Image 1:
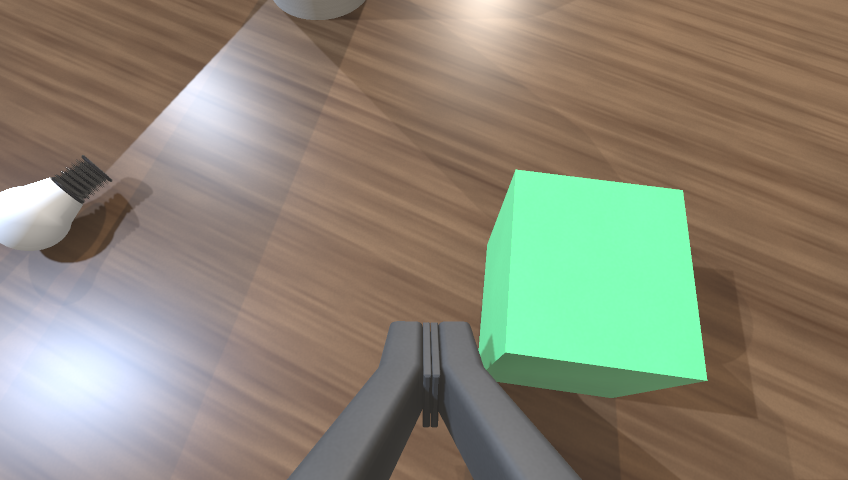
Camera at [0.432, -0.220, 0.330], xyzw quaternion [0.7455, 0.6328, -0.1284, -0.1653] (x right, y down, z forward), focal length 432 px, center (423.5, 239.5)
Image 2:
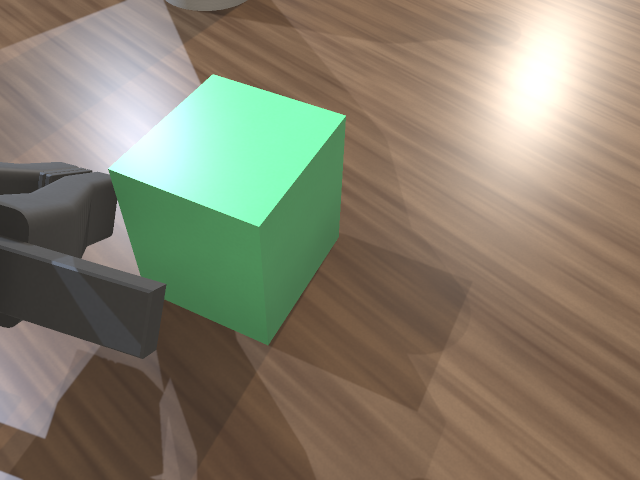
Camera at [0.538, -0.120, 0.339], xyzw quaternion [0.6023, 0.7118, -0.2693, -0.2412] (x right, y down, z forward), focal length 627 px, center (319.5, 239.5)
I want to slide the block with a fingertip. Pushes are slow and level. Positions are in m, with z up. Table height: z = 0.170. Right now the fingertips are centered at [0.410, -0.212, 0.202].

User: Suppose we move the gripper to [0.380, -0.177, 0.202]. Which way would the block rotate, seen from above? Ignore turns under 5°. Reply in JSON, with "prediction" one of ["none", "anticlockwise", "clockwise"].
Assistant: {"prediction": "clockwise"}

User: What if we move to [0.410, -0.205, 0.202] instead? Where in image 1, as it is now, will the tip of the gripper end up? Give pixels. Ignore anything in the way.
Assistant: [455, 342]
